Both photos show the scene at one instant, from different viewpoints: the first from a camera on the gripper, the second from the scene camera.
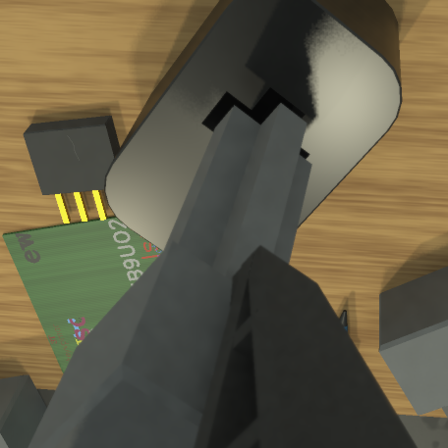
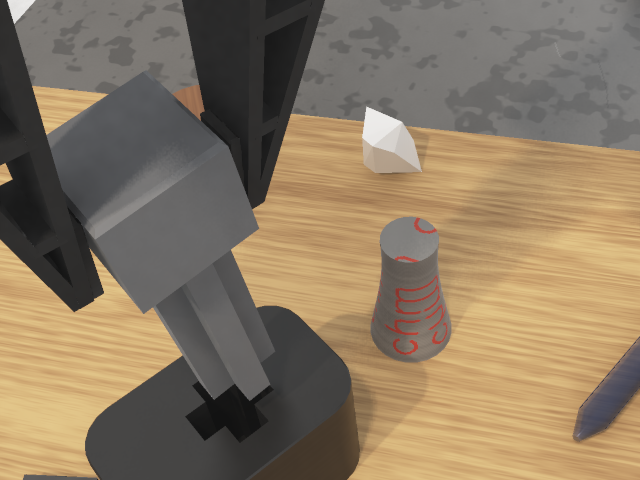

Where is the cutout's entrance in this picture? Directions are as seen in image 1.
x=256, y=138
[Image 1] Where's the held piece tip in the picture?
x=264, y=146
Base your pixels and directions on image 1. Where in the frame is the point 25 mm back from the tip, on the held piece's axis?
x=239, y=220
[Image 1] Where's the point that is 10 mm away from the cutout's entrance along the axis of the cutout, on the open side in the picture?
x=250, y=160
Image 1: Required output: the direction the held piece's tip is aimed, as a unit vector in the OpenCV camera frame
[0.15, -0.62, 0.77]
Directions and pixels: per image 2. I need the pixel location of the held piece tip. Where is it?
x=237, y=366
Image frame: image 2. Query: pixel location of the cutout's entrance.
x=229, y=403
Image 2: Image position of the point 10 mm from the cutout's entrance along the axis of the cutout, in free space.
x=222, y=382
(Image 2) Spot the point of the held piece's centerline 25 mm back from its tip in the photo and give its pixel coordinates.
x=209, y=314
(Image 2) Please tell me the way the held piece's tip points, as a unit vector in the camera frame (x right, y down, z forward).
[0.16, 0.57, 0.81]
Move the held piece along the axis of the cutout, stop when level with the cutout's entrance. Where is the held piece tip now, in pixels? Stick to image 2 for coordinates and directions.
x=245, y=391
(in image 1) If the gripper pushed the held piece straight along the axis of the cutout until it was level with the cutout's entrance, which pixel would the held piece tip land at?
x=270, y=121
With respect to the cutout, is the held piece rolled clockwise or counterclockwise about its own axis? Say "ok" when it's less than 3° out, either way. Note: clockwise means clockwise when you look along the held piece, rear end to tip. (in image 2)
ok
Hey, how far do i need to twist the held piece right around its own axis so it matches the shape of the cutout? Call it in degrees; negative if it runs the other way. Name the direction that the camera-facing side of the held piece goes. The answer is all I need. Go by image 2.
+1
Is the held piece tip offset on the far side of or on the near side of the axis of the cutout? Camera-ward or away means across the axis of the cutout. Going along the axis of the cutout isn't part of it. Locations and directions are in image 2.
Far side
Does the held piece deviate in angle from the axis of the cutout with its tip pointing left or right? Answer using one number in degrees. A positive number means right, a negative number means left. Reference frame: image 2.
+5
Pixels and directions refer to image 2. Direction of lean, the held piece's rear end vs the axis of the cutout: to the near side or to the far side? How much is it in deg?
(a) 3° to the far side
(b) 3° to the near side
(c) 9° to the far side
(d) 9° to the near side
b
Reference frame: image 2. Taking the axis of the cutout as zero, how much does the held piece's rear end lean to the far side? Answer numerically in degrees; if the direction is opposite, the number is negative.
-3
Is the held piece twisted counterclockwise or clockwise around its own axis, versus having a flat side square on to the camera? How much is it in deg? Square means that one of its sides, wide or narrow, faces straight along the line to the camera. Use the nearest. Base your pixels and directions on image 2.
11° counterclockwise
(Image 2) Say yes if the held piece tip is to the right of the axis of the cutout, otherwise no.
Yes
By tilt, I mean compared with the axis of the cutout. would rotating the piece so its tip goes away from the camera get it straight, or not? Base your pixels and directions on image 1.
yes
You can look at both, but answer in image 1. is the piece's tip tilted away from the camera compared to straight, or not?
no
